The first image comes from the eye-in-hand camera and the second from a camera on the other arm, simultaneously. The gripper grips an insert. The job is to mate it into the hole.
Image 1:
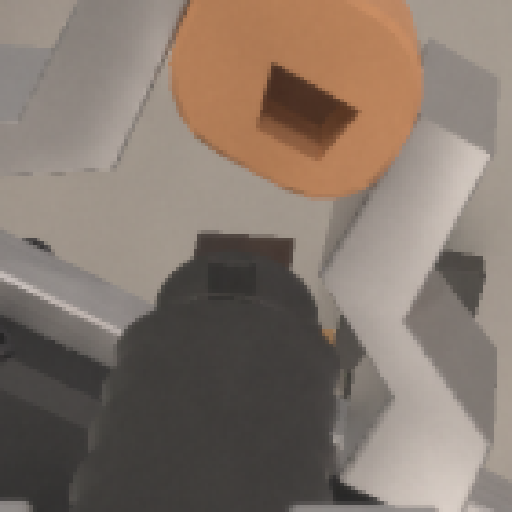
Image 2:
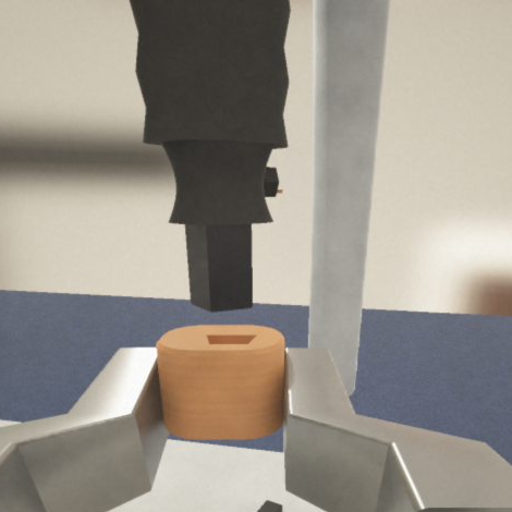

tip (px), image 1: [246, 262]
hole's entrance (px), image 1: [301, 116]
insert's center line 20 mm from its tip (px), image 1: [229, 355]
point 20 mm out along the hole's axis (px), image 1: [294, 182]
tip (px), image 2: [225, 306]
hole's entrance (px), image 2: [230, 339]
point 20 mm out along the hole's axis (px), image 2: [225, 226]
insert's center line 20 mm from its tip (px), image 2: [219, 159]
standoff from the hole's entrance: 8.9 mm
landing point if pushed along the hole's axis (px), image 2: [227, 361]
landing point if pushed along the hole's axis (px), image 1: [252, 230]

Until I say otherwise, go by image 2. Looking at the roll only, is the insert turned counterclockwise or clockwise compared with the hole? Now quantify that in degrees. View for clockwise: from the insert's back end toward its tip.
24.9 degrees counterclockwise

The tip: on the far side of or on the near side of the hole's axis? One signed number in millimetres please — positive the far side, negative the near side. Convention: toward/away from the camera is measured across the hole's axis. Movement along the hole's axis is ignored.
-12.7

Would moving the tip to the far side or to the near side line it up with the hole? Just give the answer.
far side

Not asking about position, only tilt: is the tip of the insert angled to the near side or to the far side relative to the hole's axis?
far side

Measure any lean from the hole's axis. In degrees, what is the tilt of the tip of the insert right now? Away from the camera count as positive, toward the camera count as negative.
+2.4°
